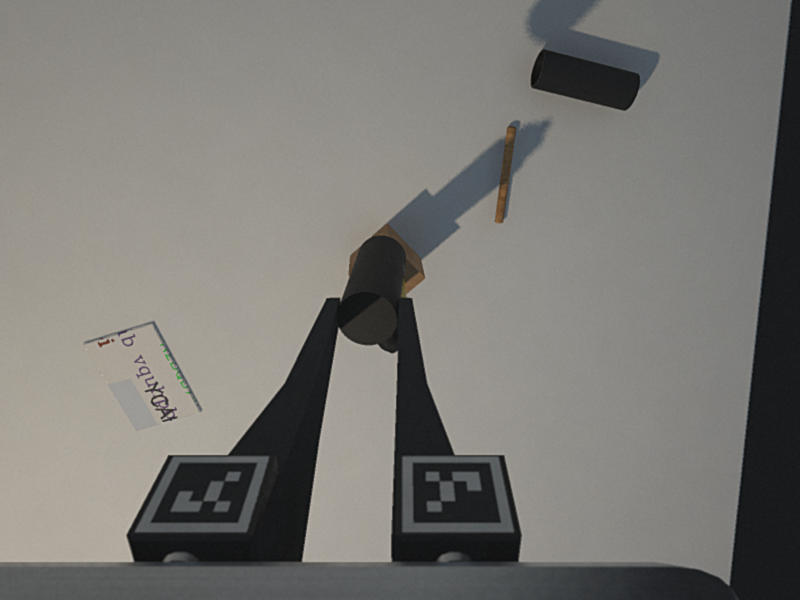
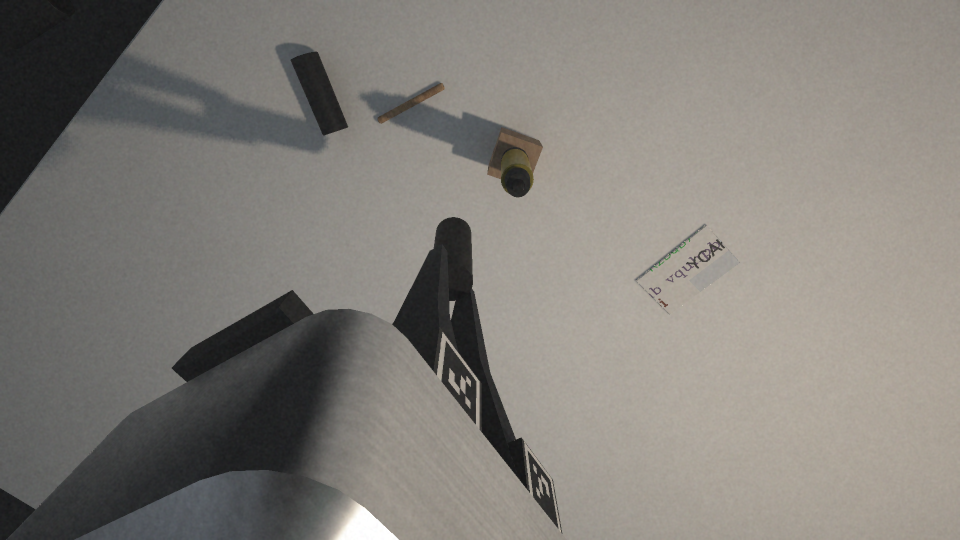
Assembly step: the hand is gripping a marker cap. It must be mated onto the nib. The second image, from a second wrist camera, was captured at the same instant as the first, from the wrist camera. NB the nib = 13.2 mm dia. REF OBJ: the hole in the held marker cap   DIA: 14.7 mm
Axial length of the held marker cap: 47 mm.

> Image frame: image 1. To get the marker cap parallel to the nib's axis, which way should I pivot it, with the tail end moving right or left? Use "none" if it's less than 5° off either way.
Right
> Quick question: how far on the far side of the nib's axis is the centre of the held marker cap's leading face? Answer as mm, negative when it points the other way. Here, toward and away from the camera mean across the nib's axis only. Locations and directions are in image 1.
-39
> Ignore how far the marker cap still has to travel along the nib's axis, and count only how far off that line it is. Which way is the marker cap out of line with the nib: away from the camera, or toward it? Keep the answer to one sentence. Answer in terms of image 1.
It is out of line toward the camera.
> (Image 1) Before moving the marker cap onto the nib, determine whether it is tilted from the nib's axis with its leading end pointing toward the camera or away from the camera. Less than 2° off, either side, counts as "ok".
ok
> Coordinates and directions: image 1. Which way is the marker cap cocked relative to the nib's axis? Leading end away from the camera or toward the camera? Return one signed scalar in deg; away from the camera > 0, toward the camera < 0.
-1
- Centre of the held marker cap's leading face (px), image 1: [381, 258]
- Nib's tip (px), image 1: [392, 349]
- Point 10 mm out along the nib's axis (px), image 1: [393, 362]
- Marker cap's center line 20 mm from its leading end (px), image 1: [376, 280]
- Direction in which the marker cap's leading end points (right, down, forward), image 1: [0.06, -0.44, 0.90]
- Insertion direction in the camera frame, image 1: [-0.06, -0.42, 0.90]
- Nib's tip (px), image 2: [518, 189]
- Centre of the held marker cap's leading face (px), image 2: [453, 233]
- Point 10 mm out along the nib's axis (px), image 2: [519, 194]
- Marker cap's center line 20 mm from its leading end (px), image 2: [452, 251]
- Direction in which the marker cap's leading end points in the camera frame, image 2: [-0.03, -0.49, 0.87]
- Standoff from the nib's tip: 1 mm
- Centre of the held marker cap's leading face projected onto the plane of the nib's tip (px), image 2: [453, 232]
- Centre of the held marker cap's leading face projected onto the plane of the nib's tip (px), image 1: [381, 257]
